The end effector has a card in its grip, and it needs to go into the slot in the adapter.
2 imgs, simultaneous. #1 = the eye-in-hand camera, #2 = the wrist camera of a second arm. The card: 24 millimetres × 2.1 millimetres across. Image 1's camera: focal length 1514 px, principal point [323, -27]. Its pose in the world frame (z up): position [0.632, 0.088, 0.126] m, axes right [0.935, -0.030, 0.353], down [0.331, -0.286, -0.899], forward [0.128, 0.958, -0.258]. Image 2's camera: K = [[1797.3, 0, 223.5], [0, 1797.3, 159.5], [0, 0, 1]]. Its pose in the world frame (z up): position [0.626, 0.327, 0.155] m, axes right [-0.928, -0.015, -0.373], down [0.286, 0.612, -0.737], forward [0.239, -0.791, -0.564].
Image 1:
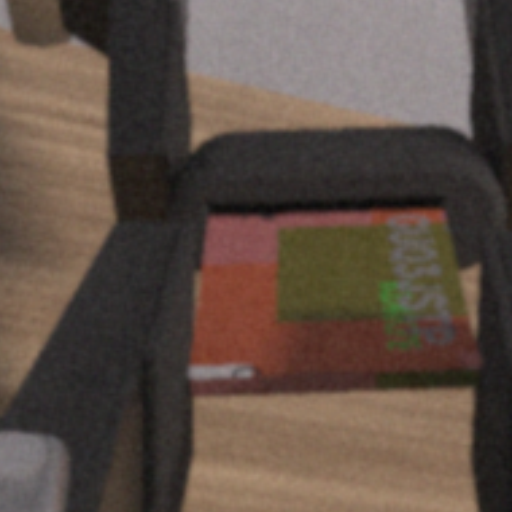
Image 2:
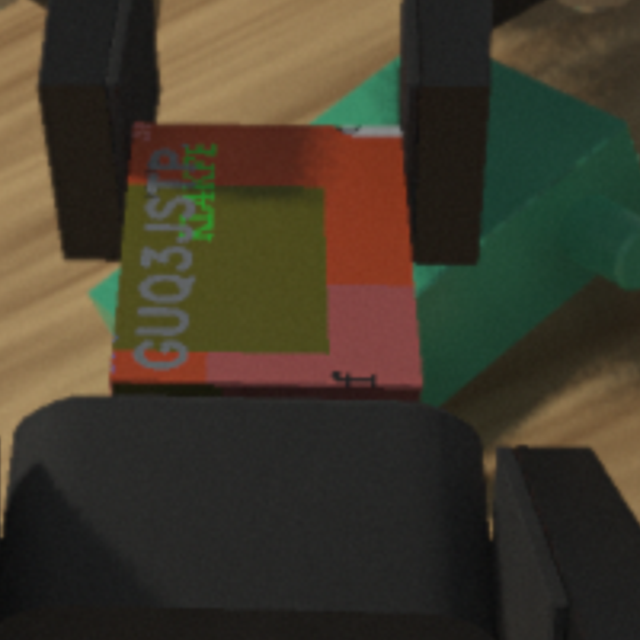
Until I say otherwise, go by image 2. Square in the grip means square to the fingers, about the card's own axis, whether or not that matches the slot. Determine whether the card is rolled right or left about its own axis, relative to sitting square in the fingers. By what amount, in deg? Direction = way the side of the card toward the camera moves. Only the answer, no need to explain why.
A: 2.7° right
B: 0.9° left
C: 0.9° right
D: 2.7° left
A

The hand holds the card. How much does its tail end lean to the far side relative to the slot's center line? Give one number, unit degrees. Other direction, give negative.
8.5

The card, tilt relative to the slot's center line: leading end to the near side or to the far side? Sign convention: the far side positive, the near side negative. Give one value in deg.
-8.5
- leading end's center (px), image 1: [326, 222]
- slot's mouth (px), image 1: [324, 214]
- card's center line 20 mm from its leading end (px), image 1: [331, 314]
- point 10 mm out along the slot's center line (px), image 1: [326, 241]
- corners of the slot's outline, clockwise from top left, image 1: [207, 205], [441, 198], [441, 222], [208, 229]
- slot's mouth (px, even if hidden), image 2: [266, 428]
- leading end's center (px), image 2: [265, 393]
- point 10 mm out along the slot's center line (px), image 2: [267, 322]
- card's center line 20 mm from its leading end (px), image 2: [266, 220]
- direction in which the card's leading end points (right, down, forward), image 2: [-0.02, 0.64, -0.77]
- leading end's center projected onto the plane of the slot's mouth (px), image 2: [264, 428]
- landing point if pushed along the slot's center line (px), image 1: [326, 214]

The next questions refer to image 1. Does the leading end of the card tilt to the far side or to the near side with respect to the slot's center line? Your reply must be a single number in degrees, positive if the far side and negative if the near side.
-8.5

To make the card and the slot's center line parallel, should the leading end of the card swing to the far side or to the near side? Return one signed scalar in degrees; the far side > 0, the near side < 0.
8.5
